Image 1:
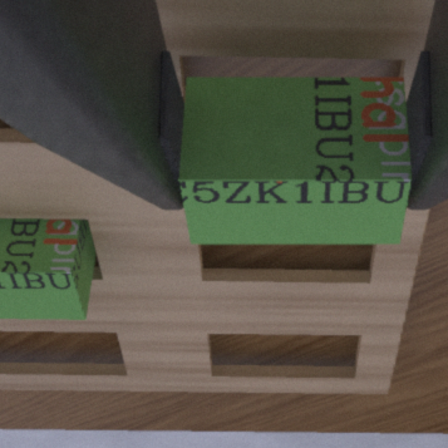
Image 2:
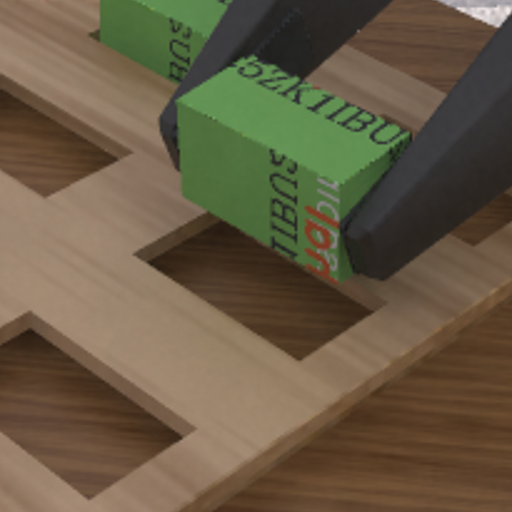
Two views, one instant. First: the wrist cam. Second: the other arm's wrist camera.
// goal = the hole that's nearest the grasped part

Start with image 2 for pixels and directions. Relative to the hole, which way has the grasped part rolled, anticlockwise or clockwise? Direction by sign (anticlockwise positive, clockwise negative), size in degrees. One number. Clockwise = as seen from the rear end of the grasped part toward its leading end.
1
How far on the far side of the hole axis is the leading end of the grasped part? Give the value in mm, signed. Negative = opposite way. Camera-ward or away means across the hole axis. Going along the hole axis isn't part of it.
5.3
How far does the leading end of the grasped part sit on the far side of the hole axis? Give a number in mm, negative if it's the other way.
5.3
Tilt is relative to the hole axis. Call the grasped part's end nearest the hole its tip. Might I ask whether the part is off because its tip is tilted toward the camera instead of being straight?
No
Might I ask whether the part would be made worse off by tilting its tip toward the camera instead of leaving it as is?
No
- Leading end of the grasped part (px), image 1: (295, 113)
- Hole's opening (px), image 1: (291, 104)
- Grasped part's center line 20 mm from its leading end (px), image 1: (295, 209)
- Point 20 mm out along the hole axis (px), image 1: (291, 187)
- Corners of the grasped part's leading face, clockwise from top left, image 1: (186, 76), (403, 76), (393, 146), (197, 146)
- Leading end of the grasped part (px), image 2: (293, 214)
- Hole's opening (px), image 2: (258, 277)
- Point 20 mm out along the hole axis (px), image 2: (263, 181)
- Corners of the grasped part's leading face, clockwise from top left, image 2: (181, 196), (252, 149), (408, 232), (338, 286)
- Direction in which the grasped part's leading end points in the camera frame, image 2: [0.04, 0.80, 0.59]
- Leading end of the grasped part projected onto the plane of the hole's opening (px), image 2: (290, 261)
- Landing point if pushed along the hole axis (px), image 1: (295, 73)
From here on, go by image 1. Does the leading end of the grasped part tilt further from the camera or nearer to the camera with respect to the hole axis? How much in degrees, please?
Nearer, 5 deg
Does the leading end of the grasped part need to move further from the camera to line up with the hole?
Yes
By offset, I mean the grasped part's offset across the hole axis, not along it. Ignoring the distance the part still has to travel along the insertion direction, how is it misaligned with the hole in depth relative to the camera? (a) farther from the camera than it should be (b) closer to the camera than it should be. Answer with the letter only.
b
